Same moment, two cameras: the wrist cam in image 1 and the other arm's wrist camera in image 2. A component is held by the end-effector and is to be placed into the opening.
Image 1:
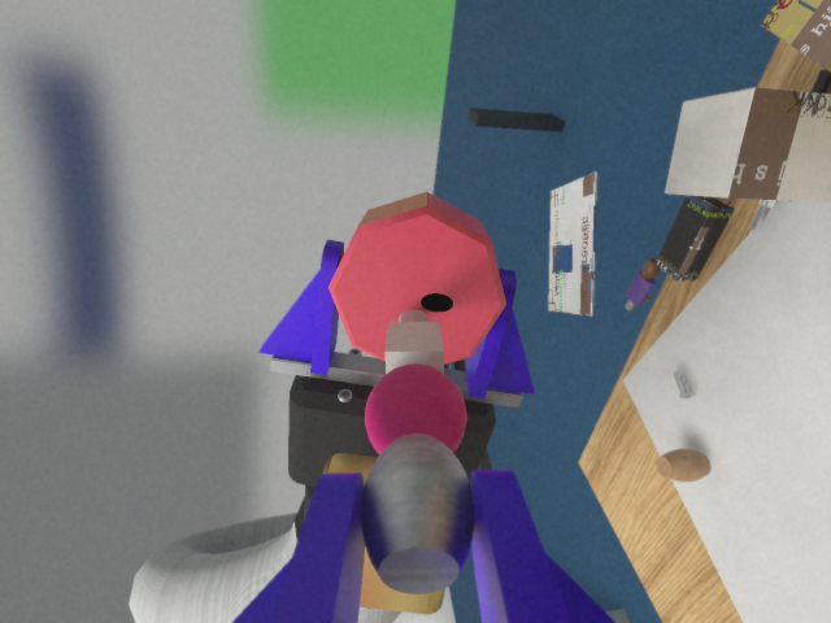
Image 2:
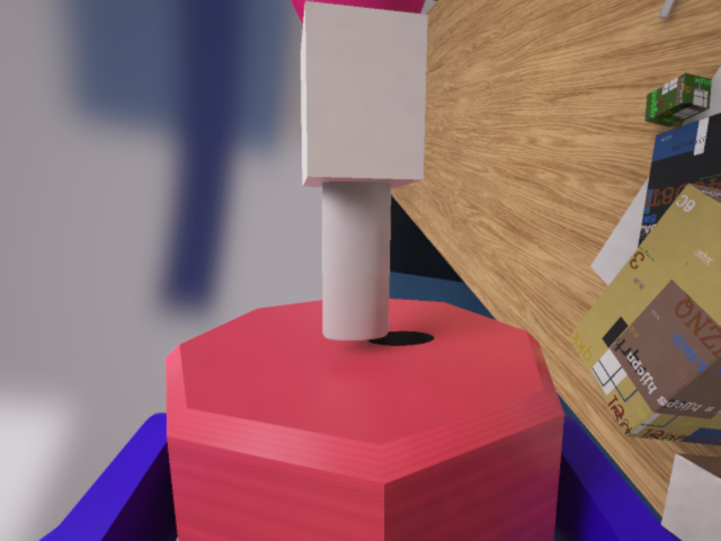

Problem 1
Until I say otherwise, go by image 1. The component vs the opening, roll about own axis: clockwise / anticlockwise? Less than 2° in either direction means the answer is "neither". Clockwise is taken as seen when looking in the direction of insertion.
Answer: anticlockwise
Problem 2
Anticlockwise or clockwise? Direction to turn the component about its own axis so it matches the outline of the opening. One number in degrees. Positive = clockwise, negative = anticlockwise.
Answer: 7
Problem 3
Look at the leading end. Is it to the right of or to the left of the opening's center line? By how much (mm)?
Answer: left, 6.3 mm
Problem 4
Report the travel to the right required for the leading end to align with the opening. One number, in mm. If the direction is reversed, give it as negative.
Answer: 6.3
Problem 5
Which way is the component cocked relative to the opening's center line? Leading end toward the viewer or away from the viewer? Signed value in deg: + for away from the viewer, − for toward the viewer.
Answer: 2
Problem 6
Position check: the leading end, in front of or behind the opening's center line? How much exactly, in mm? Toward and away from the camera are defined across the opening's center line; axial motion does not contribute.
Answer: behind, 3.1 mm
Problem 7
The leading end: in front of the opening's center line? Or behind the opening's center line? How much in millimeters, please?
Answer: behind, 3.1 mm
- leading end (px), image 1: (413, 316)
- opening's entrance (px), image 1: (437, 303)
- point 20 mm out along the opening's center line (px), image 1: (439, 336)
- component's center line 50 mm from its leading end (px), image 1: (416, 429)
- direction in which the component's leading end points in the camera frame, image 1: [-0.01, -0.35, 0.94]
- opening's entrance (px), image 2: (400, 338)
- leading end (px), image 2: (356, 334)
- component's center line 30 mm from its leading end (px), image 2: (357, 60)
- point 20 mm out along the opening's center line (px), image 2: (401, 177)
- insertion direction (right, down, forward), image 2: [0.01, 0.98, 0.17]
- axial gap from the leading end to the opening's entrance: 2.0 mm
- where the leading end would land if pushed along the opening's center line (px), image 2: (356, 351)
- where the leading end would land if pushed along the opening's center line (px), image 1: (413, 313)
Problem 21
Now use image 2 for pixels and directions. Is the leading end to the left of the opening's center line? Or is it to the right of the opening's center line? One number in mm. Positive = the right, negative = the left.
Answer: -5.4
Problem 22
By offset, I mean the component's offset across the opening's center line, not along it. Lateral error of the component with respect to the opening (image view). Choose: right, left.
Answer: Left
